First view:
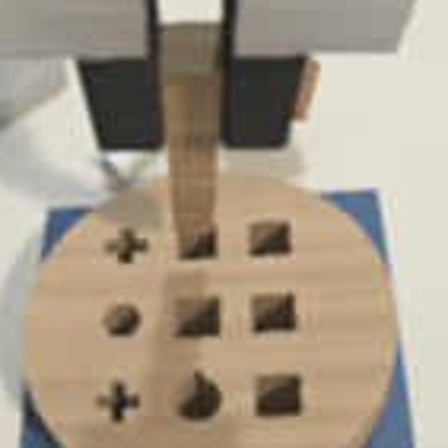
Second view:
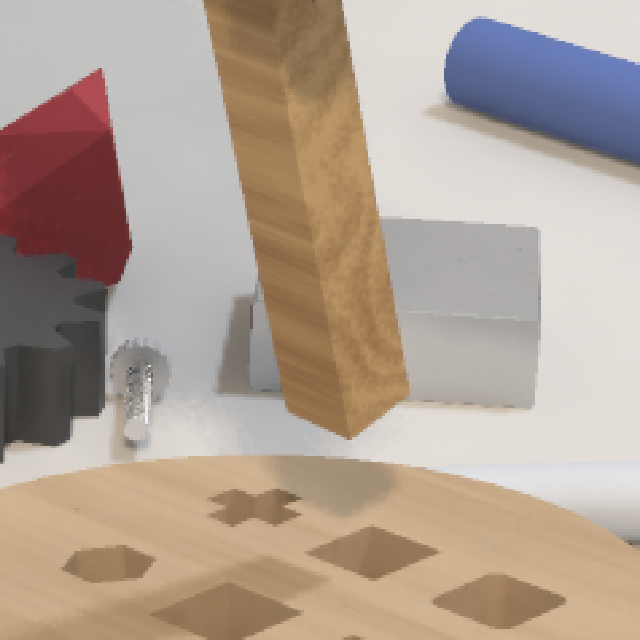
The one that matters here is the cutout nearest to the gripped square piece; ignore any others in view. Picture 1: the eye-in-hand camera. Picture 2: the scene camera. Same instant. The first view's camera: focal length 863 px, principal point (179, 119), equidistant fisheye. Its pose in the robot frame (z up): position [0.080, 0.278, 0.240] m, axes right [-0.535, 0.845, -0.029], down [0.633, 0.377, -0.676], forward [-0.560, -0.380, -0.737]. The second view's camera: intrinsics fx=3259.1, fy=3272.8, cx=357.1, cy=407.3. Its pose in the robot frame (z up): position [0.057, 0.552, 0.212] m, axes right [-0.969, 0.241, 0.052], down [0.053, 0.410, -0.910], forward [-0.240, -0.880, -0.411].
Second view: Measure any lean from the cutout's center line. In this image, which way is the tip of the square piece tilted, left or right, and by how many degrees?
Right, 8 degrees
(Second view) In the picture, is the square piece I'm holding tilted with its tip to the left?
No
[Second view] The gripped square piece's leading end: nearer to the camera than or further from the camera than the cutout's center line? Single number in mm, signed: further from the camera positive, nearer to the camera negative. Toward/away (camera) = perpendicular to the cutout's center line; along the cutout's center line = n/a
-4
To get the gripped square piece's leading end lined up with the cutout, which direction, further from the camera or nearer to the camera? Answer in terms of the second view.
further
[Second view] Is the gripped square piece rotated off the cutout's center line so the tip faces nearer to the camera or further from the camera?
further
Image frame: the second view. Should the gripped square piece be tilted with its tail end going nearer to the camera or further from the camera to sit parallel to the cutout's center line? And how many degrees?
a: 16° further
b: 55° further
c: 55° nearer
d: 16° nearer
a
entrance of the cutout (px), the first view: (197, 242)
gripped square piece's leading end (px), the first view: (193, 213)
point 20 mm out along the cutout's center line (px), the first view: (190, 202)
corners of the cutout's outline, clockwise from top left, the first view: (176, 226), (217, 224), (218, 258), (176, 261)
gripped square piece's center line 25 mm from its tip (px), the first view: (193, 180)
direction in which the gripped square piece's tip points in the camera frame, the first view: [0.02, 0.43, 0.90]
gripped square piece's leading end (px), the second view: (348, 402)
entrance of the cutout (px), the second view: (372, 552)
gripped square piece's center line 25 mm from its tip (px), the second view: (316, 233)
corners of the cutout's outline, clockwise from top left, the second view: (303, 553), (371, 525), (441, 551), (373, 580)
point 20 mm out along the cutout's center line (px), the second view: (371, 403)
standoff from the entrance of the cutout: 22 mm
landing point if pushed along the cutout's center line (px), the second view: (349, 566)
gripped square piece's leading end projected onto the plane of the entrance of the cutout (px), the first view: (200, 257)
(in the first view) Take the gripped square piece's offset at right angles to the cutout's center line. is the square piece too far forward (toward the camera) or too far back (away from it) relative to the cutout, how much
too far forward, 5 mm
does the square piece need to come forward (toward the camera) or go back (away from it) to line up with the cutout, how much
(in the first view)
back, 5 mm
